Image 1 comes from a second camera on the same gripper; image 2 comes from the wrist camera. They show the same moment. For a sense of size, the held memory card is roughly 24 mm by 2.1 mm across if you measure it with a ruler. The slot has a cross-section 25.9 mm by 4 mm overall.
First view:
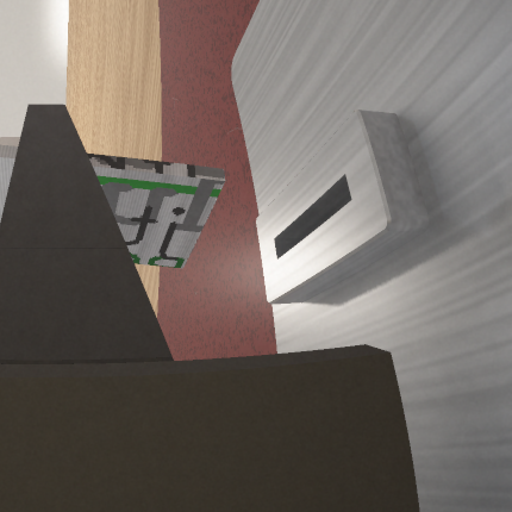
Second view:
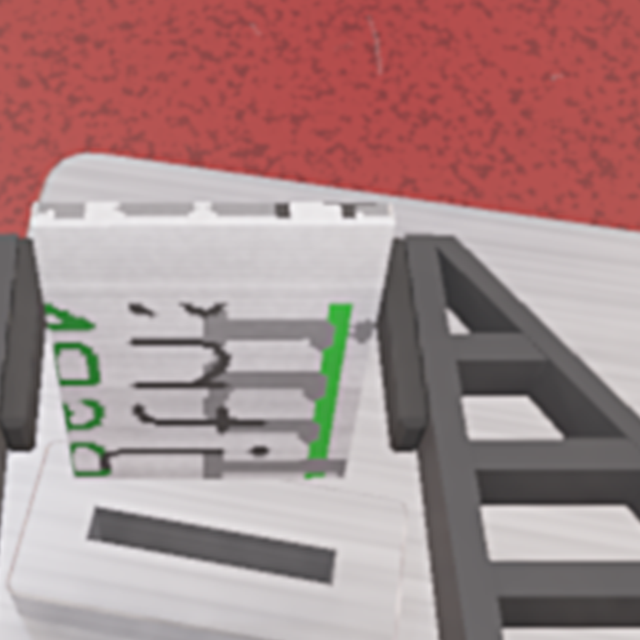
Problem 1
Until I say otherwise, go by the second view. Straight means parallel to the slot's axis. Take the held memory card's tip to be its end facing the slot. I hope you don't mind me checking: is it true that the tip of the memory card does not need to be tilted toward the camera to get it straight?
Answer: Yes
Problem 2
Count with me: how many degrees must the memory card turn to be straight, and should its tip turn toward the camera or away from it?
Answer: 7 degrees, away from the camera.
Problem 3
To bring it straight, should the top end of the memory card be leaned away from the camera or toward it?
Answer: Lean it 7 degrees toward the camera.
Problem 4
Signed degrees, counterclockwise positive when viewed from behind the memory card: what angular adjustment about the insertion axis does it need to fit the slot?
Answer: -11
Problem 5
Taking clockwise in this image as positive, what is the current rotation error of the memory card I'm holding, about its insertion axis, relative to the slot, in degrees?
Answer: -11°
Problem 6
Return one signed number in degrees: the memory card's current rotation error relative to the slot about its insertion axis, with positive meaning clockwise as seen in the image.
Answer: -11
